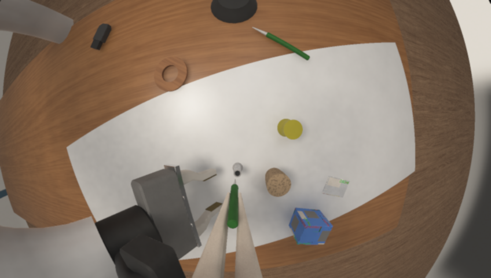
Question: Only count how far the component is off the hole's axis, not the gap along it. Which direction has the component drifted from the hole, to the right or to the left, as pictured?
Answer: It has drifted to the left.
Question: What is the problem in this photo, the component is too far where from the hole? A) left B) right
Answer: A
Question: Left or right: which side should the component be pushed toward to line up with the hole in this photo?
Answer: right
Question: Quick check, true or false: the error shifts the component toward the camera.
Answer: False
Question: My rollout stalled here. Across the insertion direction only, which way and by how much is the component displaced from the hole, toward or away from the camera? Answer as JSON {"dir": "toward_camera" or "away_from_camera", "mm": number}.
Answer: {"dir": "away_from_camera", "mm": 2}
